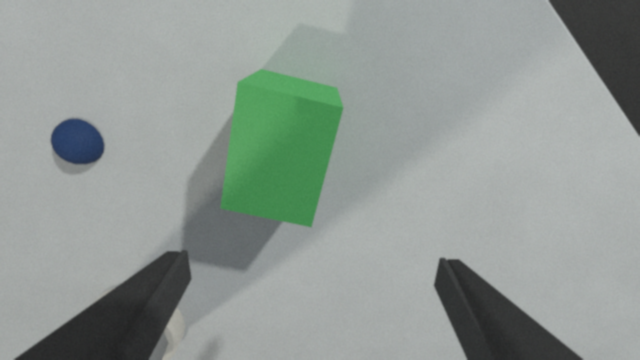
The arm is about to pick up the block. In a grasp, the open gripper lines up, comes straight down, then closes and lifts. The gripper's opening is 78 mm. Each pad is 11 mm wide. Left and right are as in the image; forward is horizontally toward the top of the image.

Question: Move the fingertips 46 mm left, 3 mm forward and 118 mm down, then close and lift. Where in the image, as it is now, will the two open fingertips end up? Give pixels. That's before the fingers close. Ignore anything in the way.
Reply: (183, 144) and (305, 148)

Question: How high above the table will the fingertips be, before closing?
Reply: 42 mm

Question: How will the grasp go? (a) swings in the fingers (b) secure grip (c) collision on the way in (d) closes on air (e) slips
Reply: c

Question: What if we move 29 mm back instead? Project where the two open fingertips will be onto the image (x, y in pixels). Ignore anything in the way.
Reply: (203, 331) and (424, 337)

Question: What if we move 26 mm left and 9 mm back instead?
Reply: (116, 287) and (353, 294)
